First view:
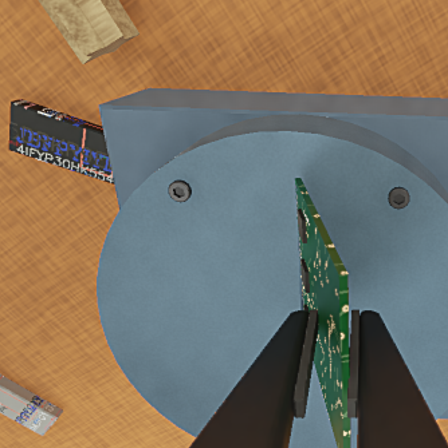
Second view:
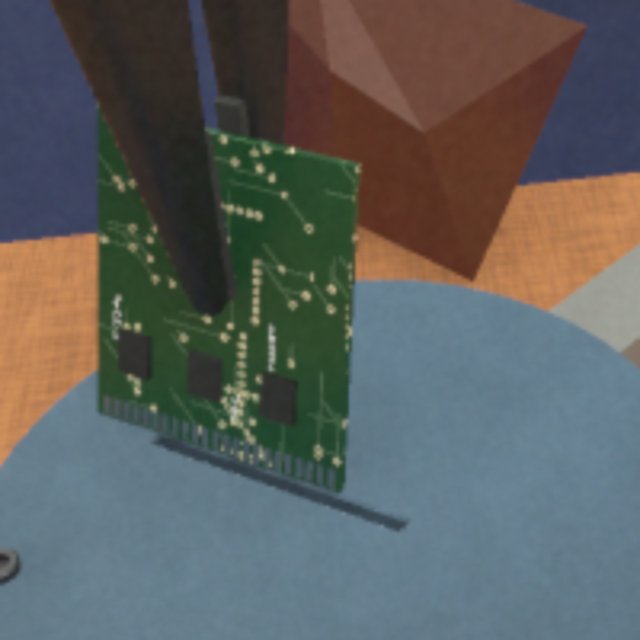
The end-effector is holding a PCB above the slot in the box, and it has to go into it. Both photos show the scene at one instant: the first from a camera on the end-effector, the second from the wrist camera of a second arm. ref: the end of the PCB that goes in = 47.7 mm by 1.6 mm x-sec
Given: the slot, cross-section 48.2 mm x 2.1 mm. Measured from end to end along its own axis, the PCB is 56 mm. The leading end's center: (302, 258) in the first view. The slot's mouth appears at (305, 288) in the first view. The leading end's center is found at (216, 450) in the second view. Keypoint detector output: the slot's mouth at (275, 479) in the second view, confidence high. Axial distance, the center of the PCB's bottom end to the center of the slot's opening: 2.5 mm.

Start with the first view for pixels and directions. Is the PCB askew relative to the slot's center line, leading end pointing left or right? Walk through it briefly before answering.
Leading end at (302, 258)
50 mm back along its center line: (339, 364)
If it were straight, that would be at (274, 366)
The difference has a component of 62.5 px right
At about 5.02 px/mm, that's 62.5 / 5.02 = 12.5 mm
Its back end leans asin(12.5 / 50) = 14° that way, so its leading end points left
Answer: Left

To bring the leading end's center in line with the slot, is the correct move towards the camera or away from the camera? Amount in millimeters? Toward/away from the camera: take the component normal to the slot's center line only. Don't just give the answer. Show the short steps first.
The first view: leading end at (302, 258), slot at (305, 288)
The second view: leading end at (216, 450), slot at (275, 479)
Let g be the gap along the axis, d the offset away from the first view's camera, and s the offset to the right in the first view
s ≈ -2.7 mm
In the first view it looks -8.2 mm out along the axis: 0.49 g + 0.87 d + 0.02 s = -8.2
In the second view it looks 6.6 mm out along the axis: 0.71 g - 0.56 d + 0.43 s = 6.6
Solving: g = 2.5 mm, d = -10.7 mm
Answer: 10.7 mm away

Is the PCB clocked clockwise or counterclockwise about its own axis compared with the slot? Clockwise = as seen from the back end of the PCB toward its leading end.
Counterclockwise
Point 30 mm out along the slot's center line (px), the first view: (292, 346)
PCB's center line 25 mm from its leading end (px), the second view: (220, 314)
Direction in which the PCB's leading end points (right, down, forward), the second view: [-0.06, 0.96, 0.26]
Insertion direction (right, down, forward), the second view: [0.06, 0.88, 0.47]
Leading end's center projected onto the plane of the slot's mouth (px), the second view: (218, 460)
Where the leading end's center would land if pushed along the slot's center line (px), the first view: (303, 255)

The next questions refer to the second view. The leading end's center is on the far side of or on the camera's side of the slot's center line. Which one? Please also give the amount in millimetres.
7.0 mm to the far side
